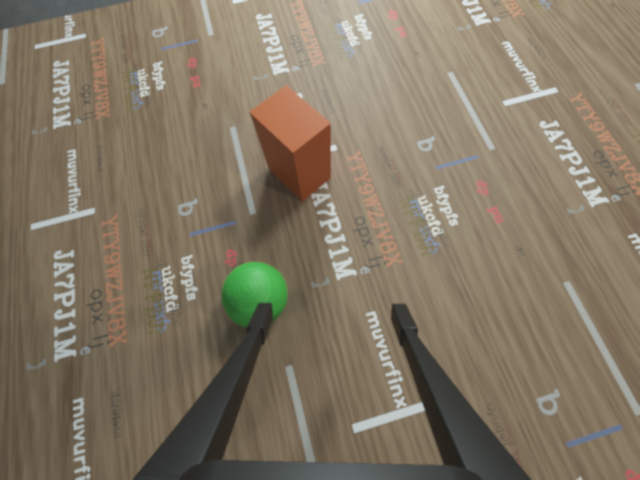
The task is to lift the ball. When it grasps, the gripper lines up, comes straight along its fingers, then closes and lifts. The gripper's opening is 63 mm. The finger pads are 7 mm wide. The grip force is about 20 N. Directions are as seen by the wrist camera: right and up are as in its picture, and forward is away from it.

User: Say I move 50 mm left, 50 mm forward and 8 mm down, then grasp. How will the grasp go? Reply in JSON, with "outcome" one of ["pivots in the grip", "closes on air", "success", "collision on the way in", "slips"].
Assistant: {"outcome": "success"}
